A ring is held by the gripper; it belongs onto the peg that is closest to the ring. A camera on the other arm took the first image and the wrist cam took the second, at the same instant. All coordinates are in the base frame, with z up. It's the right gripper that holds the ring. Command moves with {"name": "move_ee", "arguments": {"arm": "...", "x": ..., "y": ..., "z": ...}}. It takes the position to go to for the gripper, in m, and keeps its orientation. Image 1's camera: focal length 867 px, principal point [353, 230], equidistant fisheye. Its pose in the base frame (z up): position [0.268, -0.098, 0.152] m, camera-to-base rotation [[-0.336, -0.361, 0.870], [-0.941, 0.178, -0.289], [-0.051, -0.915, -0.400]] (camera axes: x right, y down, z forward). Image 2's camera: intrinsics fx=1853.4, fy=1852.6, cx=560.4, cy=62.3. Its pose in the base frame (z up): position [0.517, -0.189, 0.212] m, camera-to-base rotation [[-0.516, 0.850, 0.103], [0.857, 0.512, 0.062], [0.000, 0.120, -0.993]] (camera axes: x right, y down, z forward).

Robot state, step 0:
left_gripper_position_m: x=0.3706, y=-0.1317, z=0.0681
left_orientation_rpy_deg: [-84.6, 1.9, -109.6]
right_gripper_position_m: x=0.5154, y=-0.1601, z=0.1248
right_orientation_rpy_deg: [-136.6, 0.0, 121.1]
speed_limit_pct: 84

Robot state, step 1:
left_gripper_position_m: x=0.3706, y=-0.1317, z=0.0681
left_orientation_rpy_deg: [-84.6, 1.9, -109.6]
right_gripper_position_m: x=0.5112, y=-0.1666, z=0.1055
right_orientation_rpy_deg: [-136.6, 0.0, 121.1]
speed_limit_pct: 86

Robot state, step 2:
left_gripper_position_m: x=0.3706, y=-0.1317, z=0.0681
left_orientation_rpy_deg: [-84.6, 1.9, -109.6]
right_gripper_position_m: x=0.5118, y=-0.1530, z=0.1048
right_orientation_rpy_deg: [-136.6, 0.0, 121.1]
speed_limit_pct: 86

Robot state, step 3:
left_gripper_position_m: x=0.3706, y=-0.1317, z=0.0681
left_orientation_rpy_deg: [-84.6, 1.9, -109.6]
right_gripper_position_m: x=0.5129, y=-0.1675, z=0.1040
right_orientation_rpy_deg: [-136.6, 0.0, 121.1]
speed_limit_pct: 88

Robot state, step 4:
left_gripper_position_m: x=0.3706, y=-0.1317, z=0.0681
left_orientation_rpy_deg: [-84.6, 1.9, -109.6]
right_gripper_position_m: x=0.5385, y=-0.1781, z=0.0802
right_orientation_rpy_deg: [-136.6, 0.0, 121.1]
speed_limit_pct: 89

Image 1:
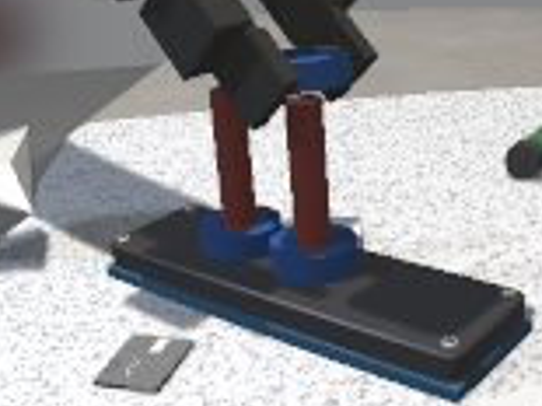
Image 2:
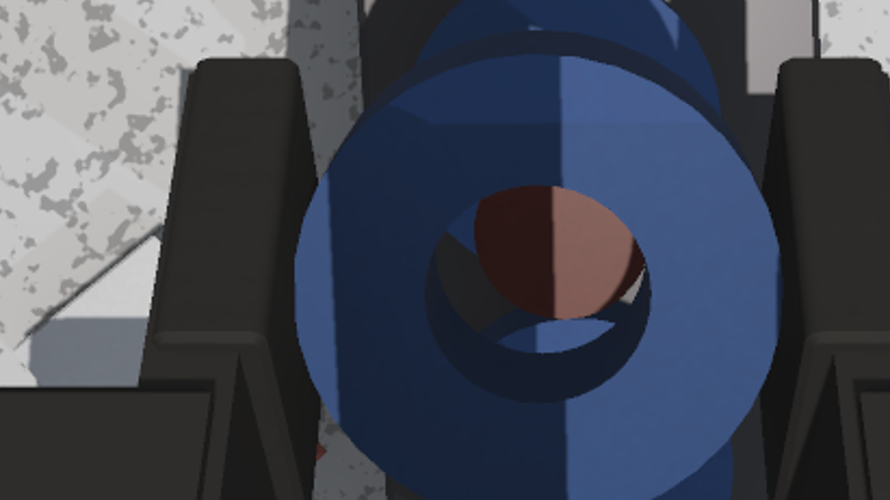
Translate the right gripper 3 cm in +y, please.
{"name": "move_ee", "arguments": {"arm": "right", "x": 0.5385, "y": -0.1481, "z": 0.0802}}
